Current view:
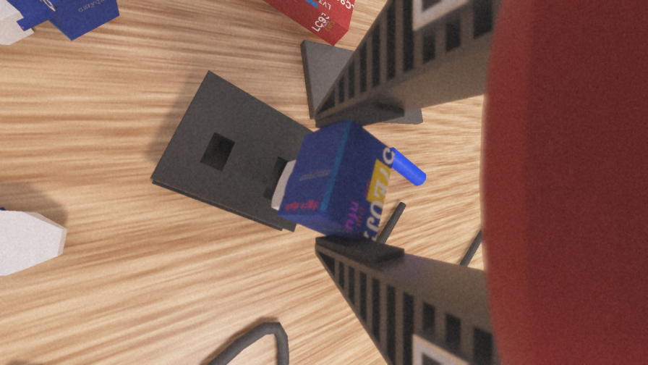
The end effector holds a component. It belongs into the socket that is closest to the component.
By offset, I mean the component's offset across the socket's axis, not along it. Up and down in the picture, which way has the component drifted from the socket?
Down

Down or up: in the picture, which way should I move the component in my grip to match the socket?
up

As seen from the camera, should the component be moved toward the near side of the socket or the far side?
far

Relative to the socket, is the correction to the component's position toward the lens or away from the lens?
Away from the lens

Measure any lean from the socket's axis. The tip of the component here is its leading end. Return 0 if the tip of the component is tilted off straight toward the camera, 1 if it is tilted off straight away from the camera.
0

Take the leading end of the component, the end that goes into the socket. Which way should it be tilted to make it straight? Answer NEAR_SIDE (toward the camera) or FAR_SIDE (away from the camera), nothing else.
FAR_SIDE

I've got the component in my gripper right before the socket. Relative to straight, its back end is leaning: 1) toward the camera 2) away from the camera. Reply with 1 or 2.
2

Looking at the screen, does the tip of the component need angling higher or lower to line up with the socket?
Lower

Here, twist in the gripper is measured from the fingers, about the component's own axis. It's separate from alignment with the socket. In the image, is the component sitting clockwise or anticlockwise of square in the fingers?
clockwise

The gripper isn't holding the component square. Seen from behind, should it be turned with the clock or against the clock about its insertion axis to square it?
It should be turned against the clock.
